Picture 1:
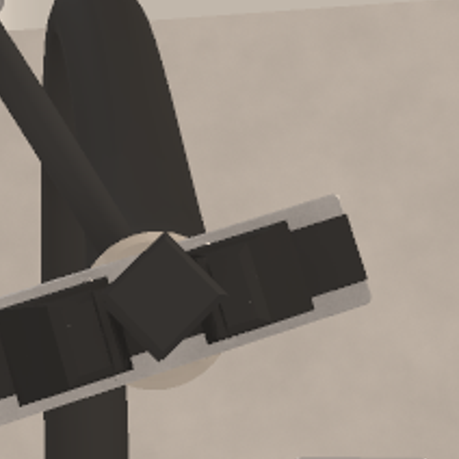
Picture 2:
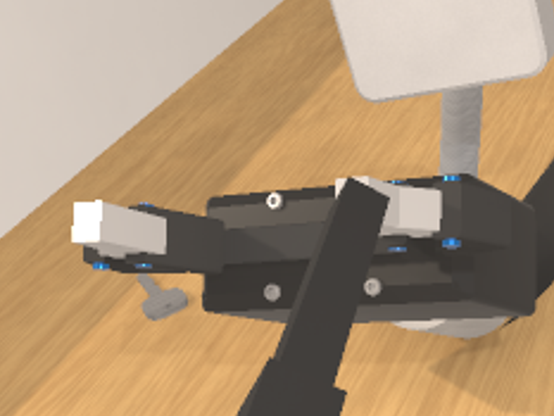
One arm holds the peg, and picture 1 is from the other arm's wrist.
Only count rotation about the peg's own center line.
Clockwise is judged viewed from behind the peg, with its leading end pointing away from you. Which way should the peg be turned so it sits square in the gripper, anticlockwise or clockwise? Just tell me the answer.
Anticlockwise
